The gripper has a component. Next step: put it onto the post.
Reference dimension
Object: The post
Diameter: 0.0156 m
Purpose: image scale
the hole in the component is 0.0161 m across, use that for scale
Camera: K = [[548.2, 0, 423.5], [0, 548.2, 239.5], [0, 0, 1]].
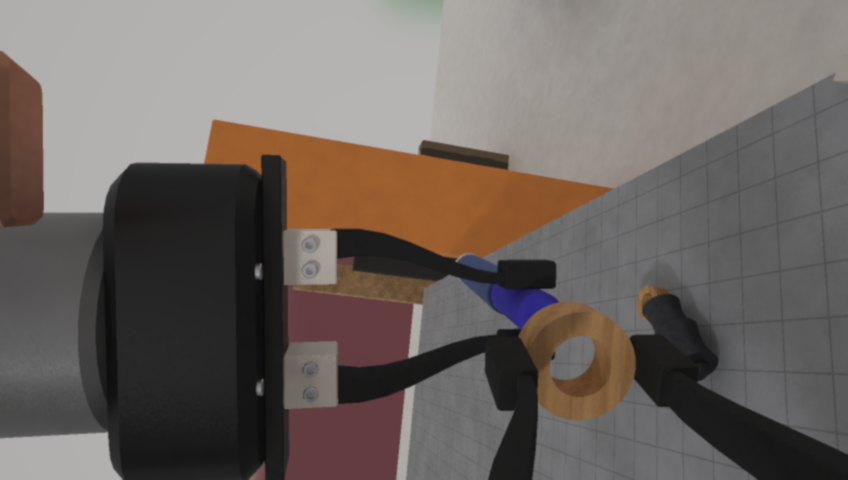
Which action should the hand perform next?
Swing the component's back end 3 deg toward the top of the picture, pivoting on its leading end. Shift the component 1.3 mm to the right and 4.5 mm toward the top of the picture. Then push it straight on.
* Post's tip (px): [541, 316]
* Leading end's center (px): [566, 351]
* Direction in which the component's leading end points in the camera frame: [-0.05, -0.11, 0.99]
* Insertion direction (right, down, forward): [-0.07, -0.05, 1.00]
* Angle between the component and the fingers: 8 deg
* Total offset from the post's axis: 4.7 mm
